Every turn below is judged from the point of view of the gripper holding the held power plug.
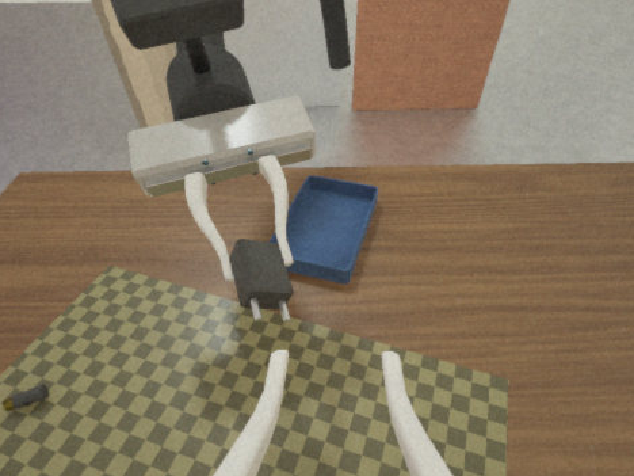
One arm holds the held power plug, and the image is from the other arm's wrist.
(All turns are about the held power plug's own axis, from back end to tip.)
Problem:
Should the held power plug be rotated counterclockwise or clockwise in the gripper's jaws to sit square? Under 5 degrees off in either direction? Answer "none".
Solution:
clockwise

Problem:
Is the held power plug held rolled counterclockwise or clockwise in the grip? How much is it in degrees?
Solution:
counterclockwise, 32 degrees
